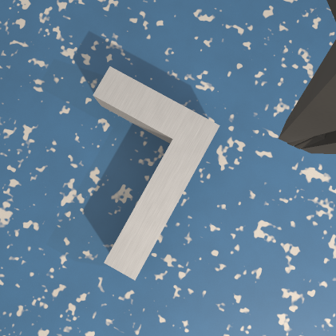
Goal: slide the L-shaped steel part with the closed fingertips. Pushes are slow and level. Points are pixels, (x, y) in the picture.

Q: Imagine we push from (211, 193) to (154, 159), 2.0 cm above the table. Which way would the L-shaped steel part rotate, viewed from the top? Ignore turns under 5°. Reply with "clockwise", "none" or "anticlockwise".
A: none
